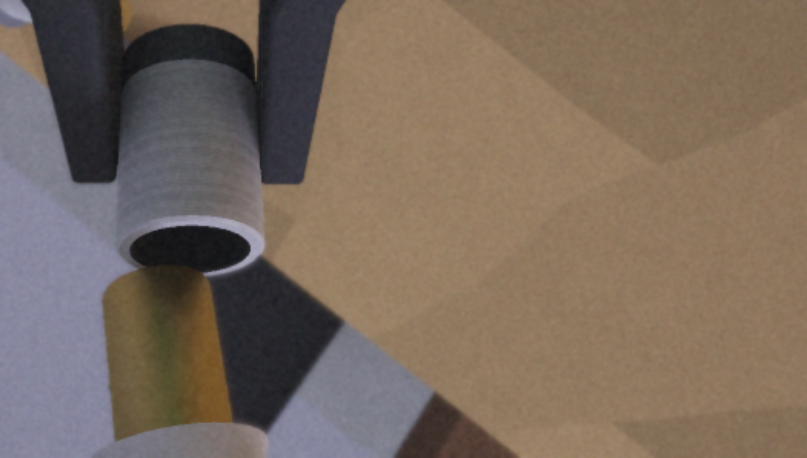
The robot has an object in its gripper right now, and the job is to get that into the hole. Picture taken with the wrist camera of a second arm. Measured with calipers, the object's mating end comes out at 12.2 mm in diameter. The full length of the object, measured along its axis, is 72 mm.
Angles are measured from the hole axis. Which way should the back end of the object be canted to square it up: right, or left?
It should be canted left.
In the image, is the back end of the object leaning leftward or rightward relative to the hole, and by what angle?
Rightward, 7°
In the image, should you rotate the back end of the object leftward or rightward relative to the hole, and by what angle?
Leftward, 7°
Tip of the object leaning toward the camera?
No
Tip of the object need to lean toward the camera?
Yes
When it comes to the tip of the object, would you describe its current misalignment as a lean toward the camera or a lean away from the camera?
Away
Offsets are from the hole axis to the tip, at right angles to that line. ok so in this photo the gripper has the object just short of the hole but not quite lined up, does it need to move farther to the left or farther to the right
farther to the right
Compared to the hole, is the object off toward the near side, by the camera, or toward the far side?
Toward the far side, 7.3 mm.
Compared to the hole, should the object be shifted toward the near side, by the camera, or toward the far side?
Toward the near side, 7.3 mm.
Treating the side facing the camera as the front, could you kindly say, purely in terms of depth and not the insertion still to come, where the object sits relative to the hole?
Behind it
